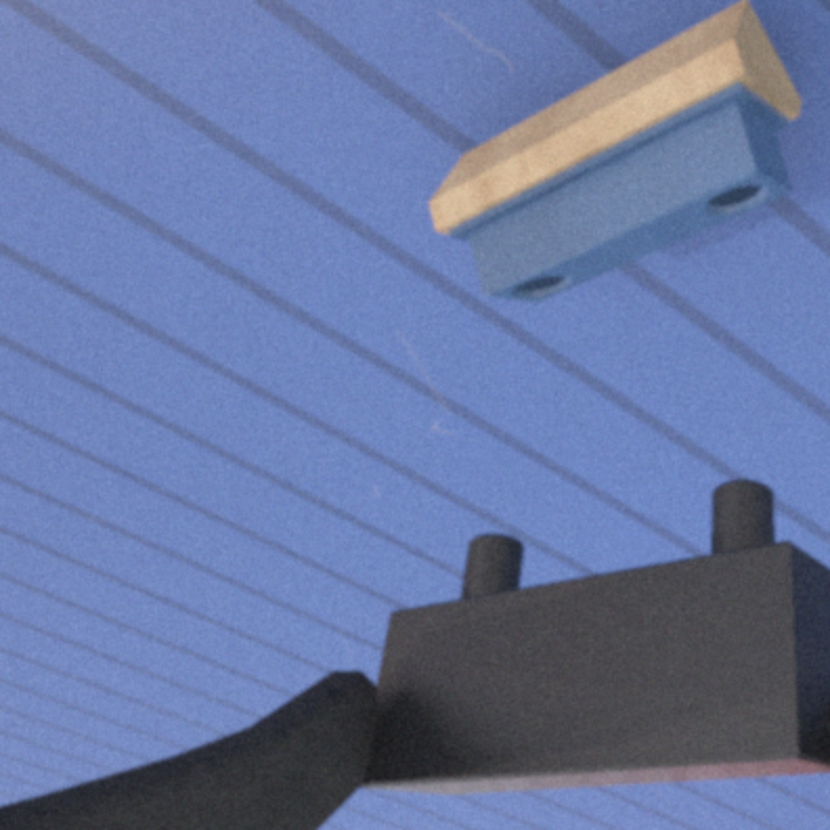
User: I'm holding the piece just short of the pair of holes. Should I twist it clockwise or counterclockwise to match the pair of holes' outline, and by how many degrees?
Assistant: Counterclockwise, 2 degrees.
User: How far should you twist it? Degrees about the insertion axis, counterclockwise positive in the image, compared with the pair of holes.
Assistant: +2
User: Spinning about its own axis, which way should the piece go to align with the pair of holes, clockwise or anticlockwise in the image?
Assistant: It should go anticlockwise.
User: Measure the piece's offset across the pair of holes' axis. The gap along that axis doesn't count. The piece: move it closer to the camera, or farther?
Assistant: Farther
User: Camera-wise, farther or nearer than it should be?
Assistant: Nearer
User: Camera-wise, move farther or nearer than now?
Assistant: Farther
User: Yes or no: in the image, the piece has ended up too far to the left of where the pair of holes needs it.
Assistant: Yes
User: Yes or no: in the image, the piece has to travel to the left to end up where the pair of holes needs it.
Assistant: No
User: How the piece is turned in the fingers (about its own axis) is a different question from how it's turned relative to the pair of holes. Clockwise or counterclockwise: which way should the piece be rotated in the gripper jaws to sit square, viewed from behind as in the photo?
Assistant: Clockwise
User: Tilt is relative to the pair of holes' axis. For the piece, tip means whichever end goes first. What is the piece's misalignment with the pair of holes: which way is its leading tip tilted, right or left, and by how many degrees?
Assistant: Right, 16 degrees
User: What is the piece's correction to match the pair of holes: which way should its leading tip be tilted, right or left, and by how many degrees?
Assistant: Left, 16 degrees
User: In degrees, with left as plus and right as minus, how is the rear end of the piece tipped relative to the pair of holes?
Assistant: +16°
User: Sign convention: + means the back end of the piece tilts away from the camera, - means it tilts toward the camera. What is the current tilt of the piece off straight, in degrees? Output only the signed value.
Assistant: -21
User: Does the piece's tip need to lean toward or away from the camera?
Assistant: It needs to lean toward the camera.
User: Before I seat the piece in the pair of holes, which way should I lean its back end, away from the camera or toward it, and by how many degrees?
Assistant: Away from the camera, by 21 degrees.
